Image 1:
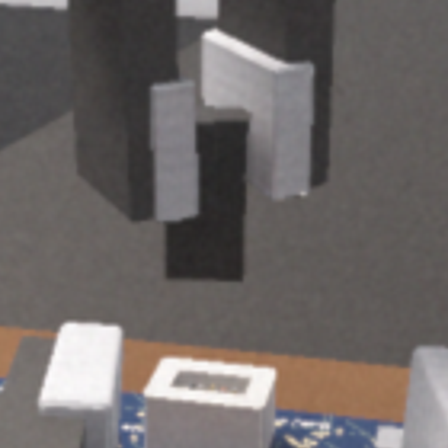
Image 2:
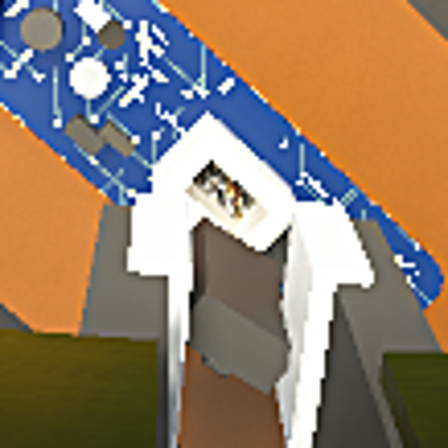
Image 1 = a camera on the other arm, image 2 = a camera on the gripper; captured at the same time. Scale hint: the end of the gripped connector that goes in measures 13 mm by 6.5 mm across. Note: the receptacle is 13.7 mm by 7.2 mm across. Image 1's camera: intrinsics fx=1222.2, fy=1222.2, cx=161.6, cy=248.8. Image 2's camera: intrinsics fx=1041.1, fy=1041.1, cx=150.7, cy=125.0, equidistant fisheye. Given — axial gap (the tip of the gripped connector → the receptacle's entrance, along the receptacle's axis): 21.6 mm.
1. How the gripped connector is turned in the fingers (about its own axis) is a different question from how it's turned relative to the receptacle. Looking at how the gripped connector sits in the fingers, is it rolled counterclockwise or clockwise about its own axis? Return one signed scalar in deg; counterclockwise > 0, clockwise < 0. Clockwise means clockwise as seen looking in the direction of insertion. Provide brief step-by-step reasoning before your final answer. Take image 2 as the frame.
Across its tip, its midline runs from x=189, y=230 to x=261, y=277
Square in the fingers, that would run from x=181, y=251 to x=270, y=256
So it's rolled about 31° clockwise
Answer: -31
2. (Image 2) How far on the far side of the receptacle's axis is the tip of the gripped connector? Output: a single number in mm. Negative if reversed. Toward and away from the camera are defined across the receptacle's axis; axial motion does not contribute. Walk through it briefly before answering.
Image 2: tip at x=226, y=254, receptacle at x=227, y=201
Image 1: tip at x=205, y=273, receptacle at x=211, y=382
Let g be the gap along the axis, d the offset away from image 2's camera, and s the offset to the right in image 2
s ≈ -2.0 mm
In image 2 it looks 7.4 mm out along the axis: 0.32 g + 0.95 d + 0.02 s = 7.4
In image 1 it looks 18.2 mm out along the axis: 0.88 g - 0.34 d + 0.33 s = 18.2
Solving: g = 21.6 mm, d = 0.5 mm
Answer: +0.5
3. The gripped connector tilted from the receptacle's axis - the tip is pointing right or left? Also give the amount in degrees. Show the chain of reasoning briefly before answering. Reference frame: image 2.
Tip at x=226, y=254
20 mm back along its center line: x=233, y=314
If it were straight, that would be at x=237, y=309
The difference has a component of 5.3 px left
At about 7.84 px/mm, that's 5.3 / 7.84 = 0.7 mm
Its rear end leans asin(0.7 / 20) = 2° that way, so its tip points right
Answer: 2° right
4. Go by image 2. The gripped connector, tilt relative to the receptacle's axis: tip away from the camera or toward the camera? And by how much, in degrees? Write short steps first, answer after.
Tip at x=226, y=254
20 mm back along its center line: x=233, y=314
If it were straight, that would be at x=237, y=309
The difference has a component of 4.1 px away from the camera
At about 7.1 px/mm, that's 4.1 / 7.1 = 0.6 mm
Its rear end leans asin(0.6 / 20) = 2° that way, so its tip points toward the camera
Answer: 2° toward
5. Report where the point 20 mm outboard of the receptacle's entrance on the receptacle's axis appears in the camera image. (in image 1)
x=211, y=278
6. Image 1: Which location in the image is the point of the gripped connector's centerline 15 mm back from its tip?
x=205, y=190
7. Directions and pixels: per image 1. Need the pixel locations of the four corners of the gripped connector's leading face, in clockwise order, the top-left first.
x=169, y=264, x=245, y=266, x=243, y=283, x=165, y=280
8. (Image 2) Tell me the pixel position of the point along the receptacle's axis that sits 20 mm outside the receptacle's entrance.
x=237, y=243
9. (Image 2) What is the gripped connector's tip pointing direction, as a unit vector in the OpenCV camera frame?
[0.02, -0.27, 0.96]
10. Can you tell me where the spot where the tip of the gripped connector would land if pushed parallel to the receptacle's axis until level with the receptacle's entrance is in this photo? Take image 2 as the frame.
x=216, y=208
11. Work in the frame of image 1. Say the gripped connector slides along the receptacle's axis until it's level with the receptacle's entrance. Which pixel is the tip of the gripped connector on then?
x=205, y=387
